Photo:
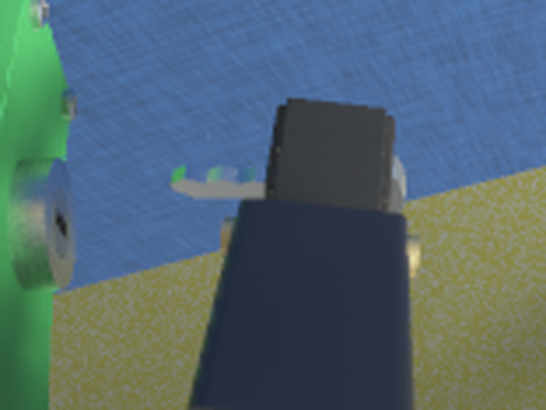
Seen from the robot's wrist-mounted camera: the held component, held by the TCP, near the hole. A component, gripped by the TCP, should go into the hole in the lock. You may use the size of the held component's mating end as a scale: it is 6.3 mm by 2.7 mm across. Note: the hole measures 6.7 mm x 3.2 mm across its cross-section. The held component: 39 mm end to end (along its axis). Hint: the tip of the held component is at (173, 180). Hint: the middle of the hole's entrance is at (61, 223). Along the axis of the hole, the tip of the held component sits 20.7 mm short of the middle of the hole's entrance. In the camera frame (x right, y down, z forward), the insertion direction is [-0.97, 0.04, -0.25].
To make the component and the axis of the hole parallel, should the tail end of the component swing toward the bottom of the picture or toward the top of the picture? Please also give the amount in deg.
3° up
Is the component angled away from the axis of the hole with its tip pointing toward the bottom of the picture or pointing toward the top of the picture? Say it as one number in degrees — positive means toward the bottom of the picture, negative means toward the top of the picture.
-3
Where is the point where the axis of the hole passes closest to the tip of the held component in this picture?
(176, 219)
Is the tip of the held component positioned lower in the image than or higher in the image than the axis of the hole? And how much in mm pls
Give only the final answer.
6.6 mm higher
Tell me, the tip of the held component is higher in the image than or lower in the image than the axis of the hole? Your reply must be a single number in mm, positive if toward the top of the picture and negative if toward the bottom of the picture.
6.6
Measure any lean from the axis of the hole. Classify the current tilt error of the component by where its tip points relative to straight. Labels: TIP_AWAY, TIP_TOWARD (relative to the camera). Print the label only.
TIP_AWAY
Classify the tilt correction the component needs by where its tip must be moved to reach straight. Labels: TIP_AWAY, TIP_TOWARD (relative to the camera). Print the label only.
TIP_TOWARD
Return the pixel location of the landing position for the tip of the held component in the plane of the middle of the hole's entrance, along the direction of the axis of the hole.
(55, 184)
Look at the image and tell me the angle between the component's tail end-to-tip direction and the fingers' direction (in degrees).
87
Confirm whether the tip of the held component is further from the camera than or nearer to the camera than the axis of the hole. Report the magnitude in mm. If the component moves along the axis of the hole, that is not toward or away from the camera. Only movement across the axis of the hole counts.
Hard to tell from this view: somewhere between 9.0 mm nearer and 2.0 mm further. I'd look again from closer, or from another side.
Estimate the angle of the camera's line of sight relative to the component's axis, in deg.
66
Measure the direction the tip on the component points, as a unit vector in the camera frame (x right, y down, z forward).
[-1.00, -0.02, 0.05]
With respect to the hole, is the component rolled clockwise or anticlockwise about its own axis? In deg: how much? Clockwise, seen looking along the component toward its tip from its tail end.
Unclear from this view: somewhere between 10° clockwise and 33° anticlockwise. A closer look or another angle would help.
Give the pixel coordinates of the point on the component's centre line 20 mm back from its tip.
(286, 182)
